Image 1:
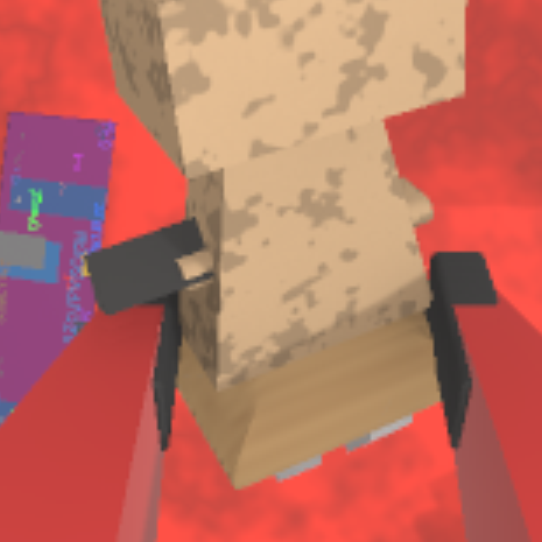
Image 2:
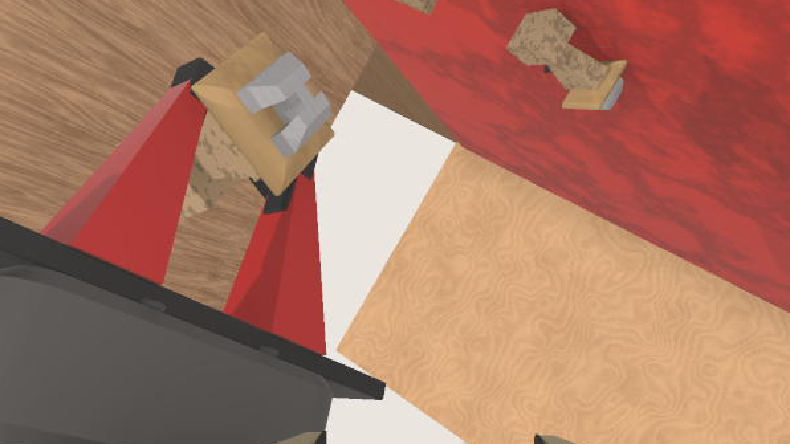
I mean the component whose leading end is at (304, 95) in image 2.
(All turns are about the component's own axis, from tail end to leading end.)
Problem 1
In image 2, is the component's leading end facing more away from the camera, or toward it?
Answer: Toward
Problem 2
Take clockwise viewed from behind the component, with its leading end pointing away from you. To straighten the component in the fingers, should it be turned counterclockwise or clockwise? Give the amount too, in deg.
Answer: Clockwise, 25 degrees
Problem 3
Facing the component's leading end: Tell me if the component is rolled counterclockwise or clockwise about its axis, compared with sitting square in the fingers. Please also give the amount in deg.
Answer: Clockwise, 25 degrees
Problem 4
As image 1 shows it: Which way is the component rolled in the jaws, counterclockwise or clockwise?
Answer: Counterclockwise
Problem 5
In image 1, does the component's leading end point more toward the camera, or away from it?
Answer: Away
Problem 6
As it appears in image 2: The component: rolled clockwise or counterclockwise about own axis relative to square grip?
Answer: Clockwise
